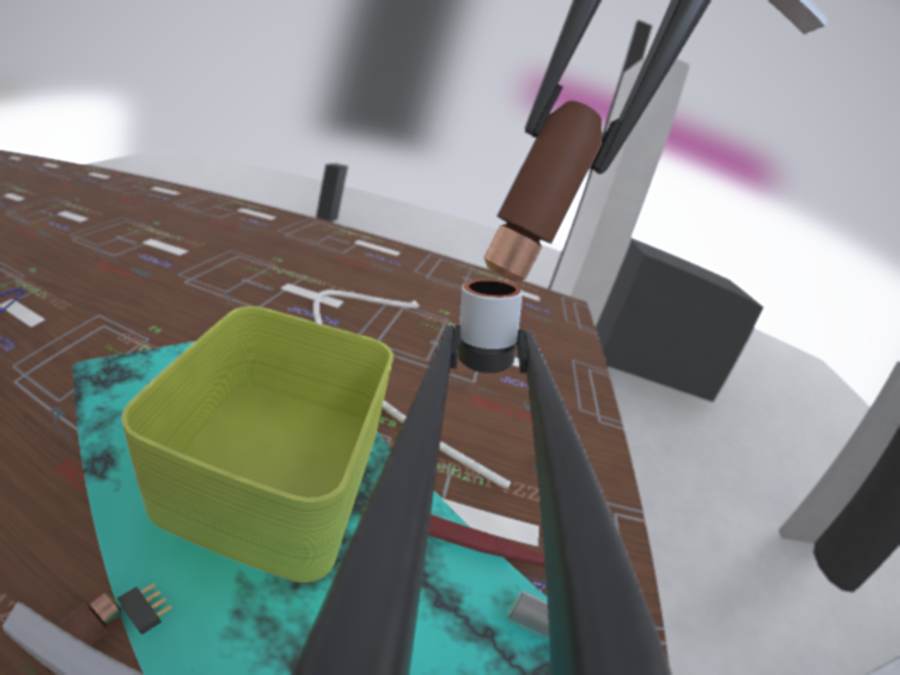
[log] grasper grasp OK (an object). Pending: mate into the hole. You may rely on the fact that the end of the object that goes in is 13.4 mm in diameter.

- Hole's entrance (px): [492, 287]
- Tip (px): [501, 274]
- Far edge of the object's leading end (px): [500, 273]
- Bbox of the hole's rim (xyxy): [468, 280, 516, 296]
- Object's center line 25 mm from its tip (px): [541, 195]
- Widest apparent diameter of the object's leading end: 33 px
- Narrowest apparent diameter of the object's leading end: 1 px
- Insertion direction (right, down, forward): [-0.04, 0.90, 0.42]
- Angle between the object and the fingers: 0°
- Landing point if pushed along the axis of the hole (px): [500, 289]
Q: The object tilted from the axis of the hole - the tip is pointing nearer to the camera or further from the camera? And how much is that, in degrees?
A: 14° nearer
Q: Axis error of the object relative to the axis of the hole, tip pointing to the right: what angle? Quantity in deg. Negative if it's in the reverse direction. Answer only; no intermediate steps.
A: -22
